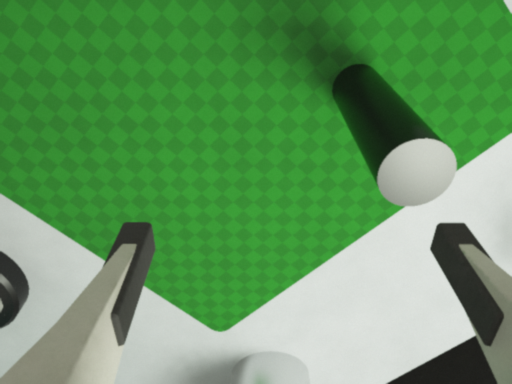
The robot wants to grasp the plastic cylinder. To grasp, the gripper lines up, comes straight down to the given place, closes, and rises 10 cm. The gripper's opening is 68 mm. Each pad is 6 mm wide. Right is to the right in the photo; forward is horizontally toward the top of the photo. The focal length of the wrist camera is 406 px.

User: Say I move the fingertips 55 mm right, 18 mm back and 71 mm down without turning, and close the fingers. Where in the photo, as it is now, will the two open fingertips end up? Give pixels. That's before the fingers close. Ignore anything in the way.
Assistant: [328, 165] and [491, 165]

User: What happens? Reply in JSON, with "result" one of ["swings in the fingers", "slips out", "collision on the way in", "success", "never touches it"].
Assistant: {"result": "success"}
